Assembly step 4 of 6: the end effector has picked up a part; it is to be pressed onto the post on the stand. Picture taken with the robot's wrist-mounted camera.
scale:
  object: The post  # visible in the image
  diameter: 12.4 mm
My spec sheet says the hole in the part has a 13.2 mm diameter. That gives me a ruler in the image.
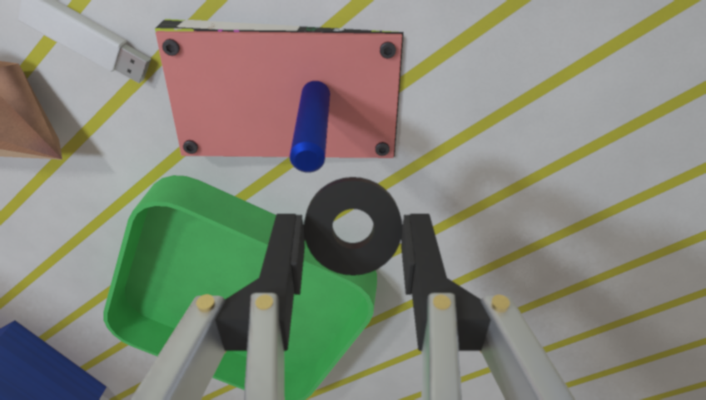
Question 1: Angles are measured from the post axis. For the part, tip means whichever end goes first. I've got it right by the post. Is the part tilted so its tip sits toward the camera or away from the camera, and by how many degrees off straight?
Tip away from the camera, 21°
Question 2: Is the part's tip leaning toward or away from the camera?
It's leaning away from the camera.
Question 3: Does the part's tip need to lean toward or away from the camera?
It needs to lean toward the camera.
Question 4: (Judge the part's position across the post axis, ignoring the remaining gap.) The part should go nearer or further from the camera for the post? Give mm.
Nearer, 12.3 mm.
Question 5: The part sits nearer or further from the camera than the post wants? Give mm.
Further, 12.3 mm.
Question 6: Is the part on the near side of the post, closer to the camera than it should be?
No
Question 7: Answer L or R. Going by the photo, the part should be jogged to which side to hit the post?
L
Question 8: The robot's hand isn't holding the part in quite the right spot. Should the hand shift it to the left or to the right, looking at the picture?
It should shift it to the left.
